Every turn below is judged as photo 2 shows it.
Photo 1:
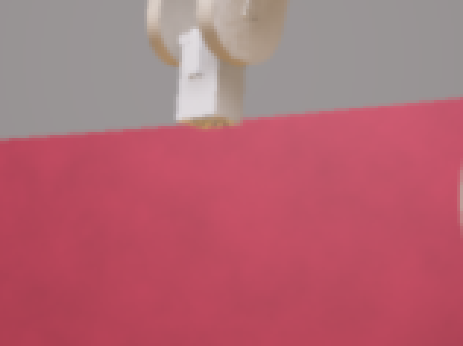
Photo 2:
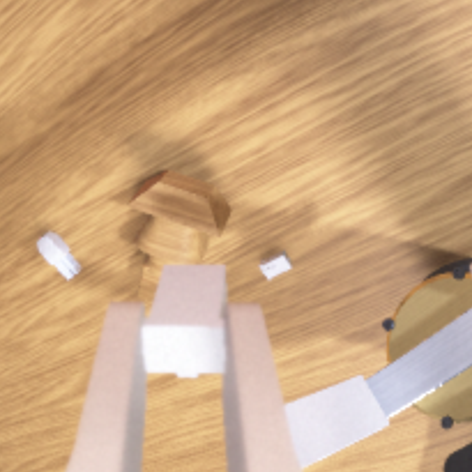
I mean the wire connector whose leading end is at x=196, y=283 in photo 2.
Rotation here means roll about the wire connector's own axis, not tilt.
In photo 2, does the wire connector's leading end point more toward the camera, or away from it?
away
